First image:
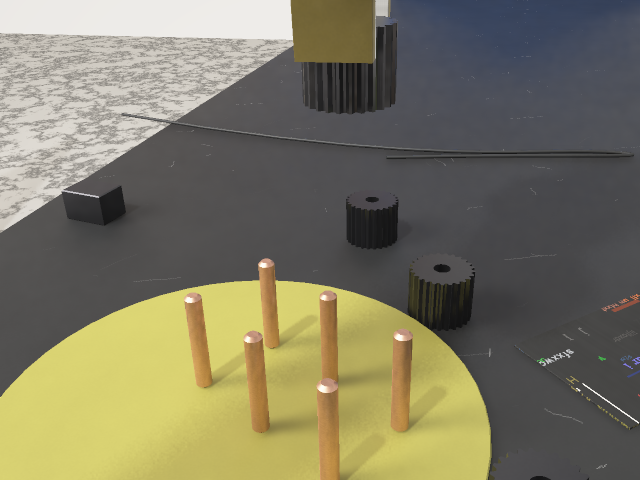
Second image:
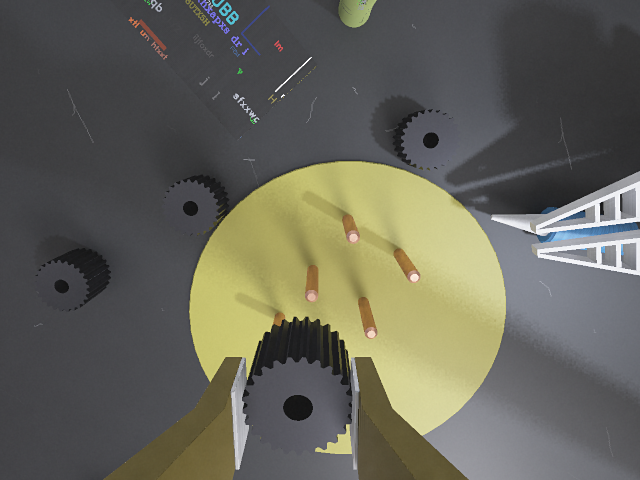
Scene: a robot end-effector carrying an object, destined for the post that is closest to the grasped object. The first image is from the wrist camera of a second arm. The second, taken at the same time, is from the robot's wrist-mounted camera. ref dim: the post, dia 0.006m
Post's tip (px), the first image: [328, 293]
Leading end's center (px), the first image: [349, 101]
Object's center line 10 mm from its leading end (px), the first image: [349, 66]
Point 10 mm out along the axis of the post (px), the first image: [327, 267]
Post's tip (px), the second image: [311, 297]
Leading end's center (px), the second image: [301, 359]
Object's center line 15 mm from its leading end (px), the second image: [299, 389]
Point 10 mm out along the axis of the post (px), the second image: [311, 306]
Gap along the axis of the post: 66.3 mm
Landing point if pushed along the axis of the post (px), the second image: [308, 281]
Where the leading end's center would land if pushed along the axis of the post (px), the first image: [350, 292]
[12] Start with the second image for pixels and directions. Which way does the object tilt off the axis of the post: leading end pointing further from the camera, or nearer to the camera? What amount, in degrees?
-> 0 degrees
